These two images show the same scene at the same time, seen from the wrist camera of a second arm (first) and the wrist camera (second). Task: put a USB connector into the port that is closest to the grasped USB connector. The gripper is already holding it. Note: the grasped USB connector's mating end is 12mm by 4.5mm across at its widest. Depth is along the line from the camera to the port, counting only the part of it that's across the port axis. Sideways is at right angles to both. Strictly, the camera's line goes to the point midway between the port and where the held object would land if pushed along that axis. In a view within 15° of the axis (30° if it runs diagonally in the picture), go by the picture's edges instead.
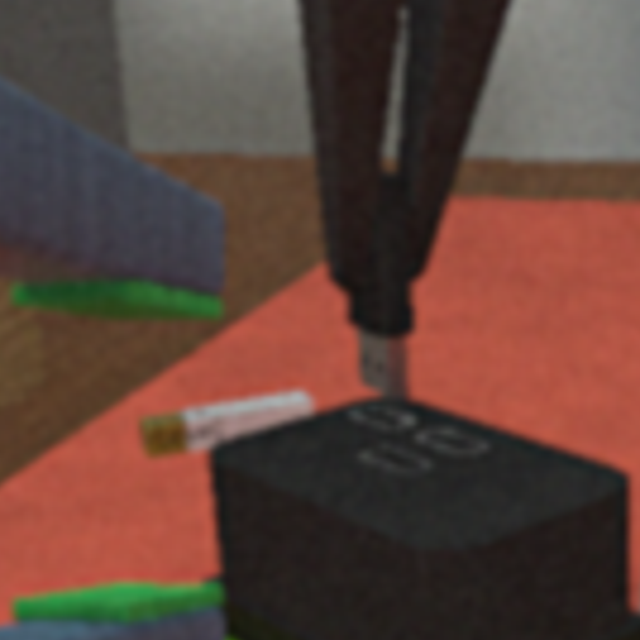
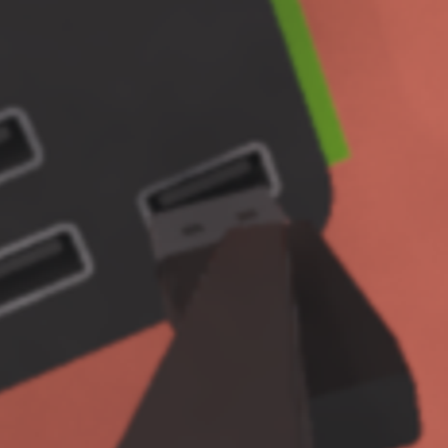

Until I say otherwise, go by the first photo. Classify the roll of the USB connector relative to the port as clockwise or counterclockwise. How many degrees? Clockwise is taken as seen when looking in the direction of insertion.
clockwise, 9 degrees

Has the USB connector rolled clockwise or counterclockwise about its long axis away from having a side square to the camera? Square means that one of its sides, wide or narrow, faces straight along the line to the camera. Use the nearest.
counterclockwise

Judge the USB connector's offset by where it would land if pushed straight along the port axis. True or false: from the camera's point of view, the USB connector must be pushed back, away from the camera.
True

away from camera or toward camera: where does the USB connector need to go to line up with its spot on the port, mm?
away from camera, 1.1 mm
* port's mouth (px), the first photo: (382, 417)
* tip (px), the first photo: (384, 390)
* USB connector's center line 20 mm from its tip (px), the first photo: (378, 288)
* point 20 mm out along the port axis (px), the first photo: (376, 317)
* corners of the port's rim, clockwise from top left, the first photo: (352, 413), (372, 407), (412, 421), (392, 427)
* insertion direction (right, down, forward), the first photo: [0.02, 0.94, 0.35]
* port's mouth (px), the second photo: (209, 193)
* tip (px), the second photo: (210, 220)
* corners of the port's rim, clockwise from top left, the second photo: (143, 196), (258, 147), (274, 190), (160, 238)
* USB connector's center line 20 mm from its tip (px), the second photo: (262, 309)
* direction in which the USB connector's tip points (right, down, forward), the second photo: [-0.30, -0.45, 0.84]
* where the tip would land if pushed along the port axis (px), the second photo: (197, 198)
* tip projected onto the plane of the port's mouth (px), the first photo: (386, 419)
